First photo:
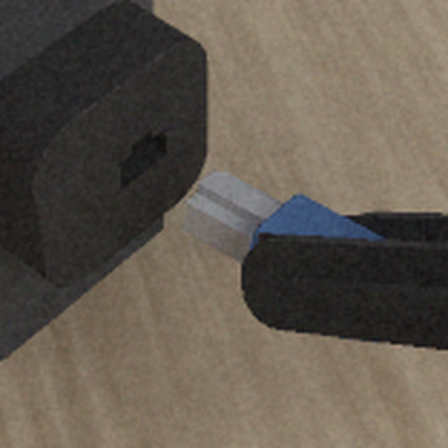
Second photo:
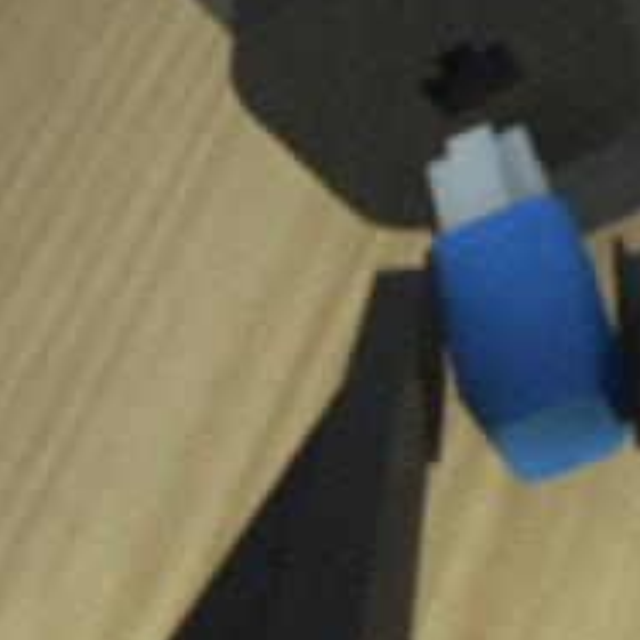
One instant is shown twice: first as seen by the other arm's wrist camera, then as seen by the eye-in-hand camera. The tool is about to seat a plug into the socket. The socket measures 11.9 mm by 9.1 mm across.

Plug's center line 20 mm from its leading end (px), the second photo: (517, 286)
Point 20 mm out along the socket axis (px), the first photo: (225, 214)
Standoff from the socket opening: 14.7 mm
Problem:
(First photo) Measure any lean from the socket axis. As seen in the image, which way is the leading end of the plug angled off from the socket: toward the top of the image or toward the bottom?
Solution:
bottom
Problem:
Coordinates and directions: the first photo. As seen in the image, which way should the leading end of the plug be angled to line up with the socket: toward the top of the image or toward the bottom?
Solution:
top
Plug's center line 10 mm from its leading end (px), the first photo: (248, 225)
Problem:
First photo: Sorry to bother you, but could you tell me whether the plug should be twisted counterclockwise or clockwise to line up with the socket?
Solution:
Counterclockwise
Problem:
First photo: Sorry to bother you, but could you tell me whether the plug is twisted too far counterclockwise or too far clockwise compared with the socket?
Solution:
Clockwise
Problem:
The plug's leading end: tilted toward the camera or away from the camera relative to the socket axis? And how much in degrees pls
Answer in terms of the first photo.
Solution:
Toward, 3°
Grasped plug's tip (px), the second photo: (484, 164)
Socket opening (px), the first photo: (143, 159)
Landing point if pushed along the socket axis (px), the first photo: (143, 159)
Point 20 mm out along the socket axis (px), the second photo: (489, 196)
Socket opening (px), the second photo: (474, 81)
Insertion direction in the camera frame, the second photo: [-0.12, -0.78, 0.61]
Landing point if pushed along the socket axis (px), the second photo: (473, 81)
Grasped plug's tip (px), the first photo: (202, 200)
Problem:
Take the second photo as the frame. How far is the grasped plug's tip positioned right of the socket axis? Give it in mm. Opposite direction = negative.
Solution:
-0.1
